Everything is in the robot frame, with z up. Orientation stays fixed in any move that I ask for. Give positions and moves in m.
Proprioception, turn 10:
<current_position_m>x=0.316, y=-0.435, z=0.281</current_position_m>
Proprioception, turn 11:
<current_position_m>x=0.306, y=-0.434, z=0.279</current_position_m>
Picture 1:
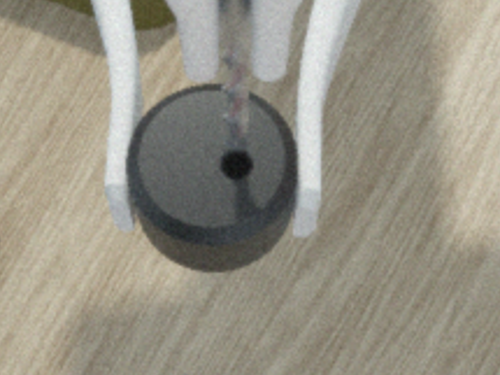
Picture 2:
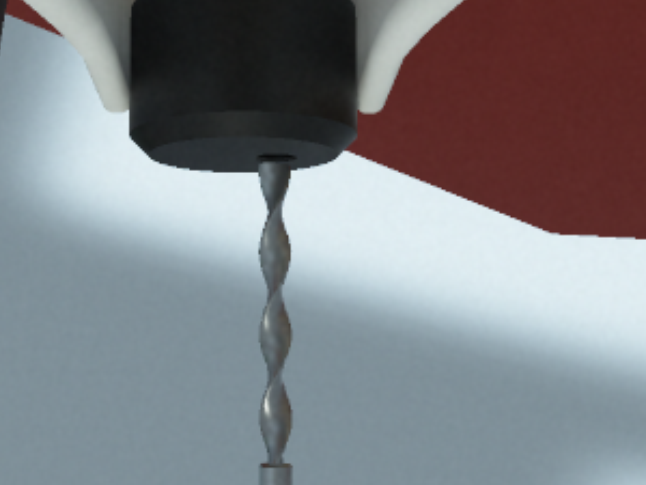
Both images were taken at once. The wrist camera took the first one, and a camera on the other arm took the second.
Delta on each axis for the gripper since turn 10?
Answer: x=-0.010, y=0.001, z=-0.002

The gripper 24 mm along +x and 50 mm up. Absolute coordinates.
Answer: x=0.330, y=-0.434, z=0.329
